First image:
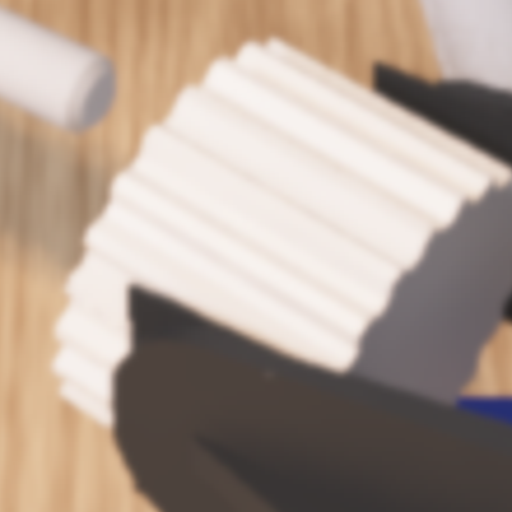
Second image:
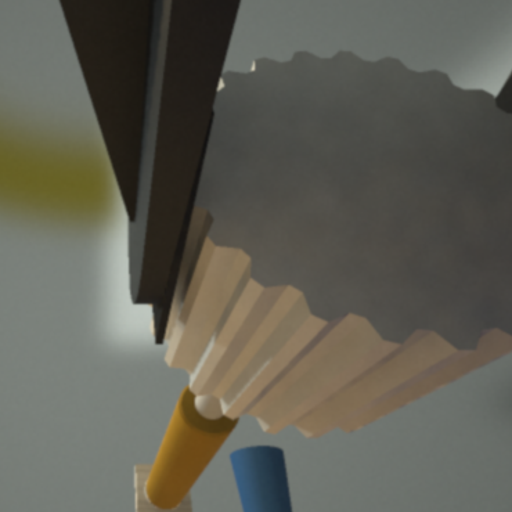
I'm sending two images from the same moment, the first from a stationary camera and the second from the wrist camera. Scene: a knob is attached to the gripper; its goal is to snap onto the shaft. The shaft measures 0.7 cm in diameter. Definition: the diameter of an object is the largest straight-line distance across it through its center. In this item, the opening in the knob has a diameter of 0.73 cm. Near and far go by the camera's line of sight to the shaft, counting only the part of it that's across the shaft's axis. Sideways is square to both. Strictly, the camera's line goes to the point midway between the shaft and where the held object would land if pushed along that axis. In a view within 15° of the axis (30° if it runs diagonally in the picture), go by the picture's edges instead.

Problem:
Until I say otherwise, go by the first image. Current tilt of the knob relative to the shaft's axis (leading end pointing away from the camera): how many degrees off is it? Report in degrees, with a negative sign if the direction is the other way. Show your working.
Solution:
Leading end at [181, 224]
20 mm back along its center line: [387, 348]
If it were straight, that would be at [390, 329]
The difference has a component of 6.6 px further from the camera
At about 4.57 px/mm, that's 6.6 / 4.57 = 1.4 mm
Its rear end leans asin(1.4 / 20) = 4° that way, so its leading end points nearer to the camera
Answer: -4

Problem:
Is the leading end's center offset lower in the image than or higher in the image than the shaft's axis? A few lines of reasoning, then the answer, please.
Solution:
Leading end at [181, 224], shaft at [99, 99]
Gap along the axis ≈ 10.2 mm
Pushed straight on, it lands at [81, 174]
Its miss has a component of 75.3 px toward the bottom of the picture
Scale that way ≈ 11.97 px/mm
Offset = 75.3 / 11.97 = 6.3 mm
Answer: lower

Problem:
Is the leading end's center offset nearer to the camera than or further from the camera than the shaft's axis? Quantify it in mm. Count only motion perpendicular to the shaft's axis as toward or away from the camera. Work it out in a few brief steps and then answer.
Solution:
The first image: leading end at [181, 224], shaft at [99, 99]
The second image: leading end at [277, 305], shaft at [260, 311]
Let g be the gap along the axis, d the offset away from the first image's camera, and s the offset downward in the first image
s ≈ 6.3 mm
In the first image it looks 10.4 mm out along the axis: 0.89 g + 0.45 d - 0.01 s = 10.4
In the second image it looks 1.5 mm across the axis (right is positive): 0.97 d - 0.23 s = 1.5
Solving: g = 10.2 mm, d = 3.0 mm
Answer: 3.0 mm further

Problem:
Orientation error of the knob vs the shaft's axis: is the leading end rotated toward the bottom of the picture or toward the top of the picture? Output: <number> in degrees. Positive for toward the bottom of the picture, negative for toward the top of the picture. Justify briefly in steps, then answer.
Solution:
Leading end at [181, 224]
20 mm back along its center line: [387, 348]
If it were straight, that would be at [390, 329]
The difference has a component of 19.2 px toward the bottom of the picture
At about 12.7 px/mm, that's 19.2 / 12.7 = 1.5 mm
Its rear end leans asin(1.5 / 20) = 4° that way, so its leading end points toward the top of the picture
Answer: -4
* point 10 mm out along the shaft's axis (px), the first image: [198, 147]
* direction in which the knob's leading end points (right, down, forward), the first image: [-0.76, -0.42, 0.50]
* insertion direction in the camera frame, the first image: [-0.76, -0.34, 0.55]
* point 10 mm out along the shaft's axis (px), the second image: [283, 269]
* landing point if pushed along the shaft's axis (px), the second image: [253, 347]
